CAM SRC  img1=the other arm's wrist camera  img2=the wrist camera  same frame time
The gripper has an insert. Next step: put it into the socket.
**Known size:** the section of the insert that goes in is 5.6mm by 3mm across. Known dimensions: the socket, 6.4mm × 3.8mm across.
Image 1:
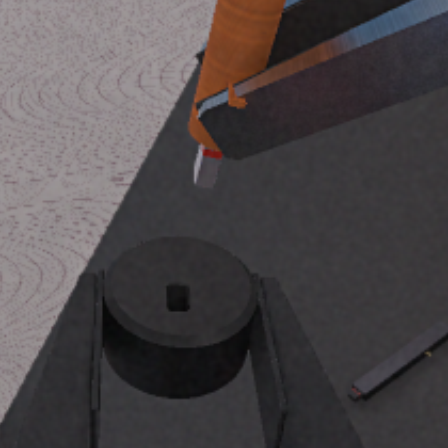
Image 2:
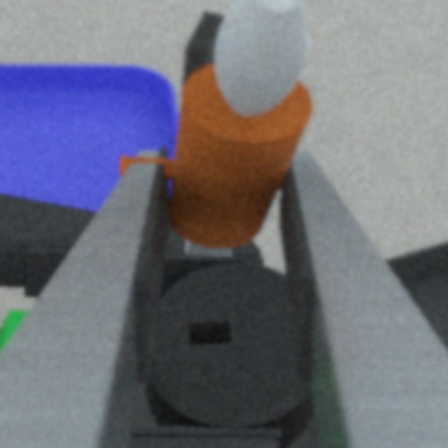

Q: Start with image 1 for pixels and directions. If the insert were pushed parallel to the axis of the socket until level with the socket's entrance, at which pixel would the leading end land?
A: [190, 297]
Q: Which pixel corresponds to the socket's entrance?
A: [178, 297]
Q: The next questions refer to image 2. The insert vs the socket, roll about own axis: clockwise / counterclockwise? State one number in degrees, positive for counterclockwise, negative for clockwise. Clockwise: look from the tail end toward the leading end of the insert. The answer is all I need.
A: -3
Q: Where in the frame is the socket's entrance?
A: [209, 332]
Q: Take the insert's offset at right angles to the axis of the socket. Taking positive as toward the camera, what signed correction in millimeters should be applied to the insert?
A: -2.1 mm
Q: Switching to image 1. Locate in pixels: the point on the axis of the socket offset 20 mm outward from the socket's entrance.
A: [186, 211]
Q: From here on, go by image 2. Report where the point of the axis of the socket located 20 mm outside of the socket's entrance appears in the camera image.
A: [208, 260]
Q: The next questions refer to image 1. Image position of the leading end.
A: [203, 178]
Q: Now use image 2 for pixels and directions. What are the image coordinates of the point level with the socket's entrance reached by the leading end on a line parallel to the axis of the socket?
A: [210, 344]
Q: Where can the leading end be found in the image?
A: [208, 245]
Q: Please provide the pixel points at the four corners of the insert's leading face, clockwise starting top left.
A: [186, 233], [230, 236], [230, 257], [185, 254]
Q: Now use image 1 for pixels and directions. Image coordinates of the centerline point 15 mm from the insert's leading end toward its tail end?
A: [226, 93]
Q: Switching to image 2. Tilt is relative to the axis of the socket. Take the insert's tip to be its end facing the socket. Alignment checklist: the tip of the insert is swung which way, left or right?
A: left
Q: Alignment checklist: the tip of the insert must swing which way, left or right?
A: right
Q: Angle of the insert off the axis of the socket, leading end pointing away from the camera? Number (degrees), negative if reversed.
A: +8
